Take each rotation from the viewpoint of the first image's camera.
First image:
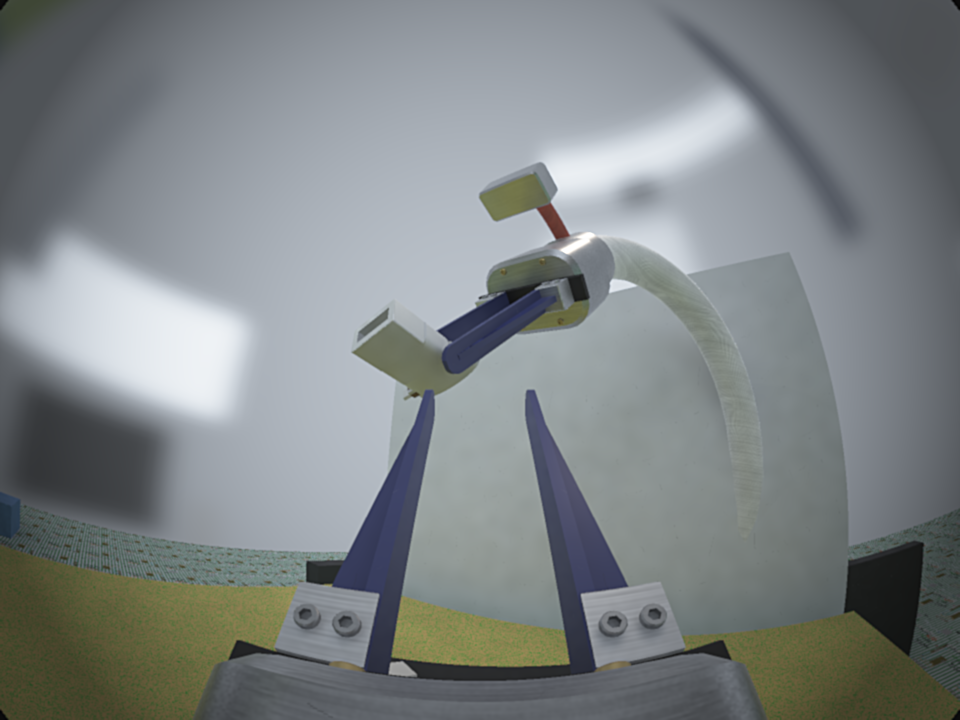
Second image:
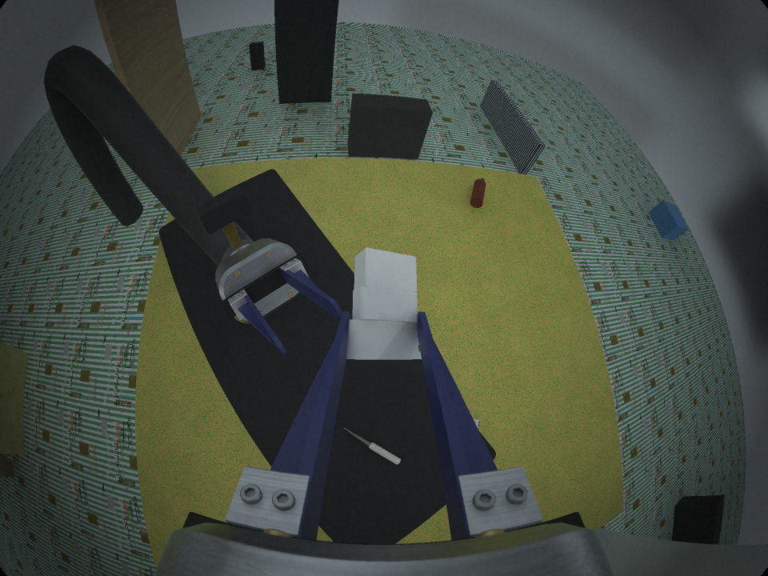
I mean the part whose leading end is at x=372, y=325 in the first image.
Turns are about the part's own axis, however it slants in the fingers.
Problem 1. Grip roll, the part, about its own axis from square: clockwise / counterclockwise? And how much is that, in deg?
Counterclockwise, 28 deg
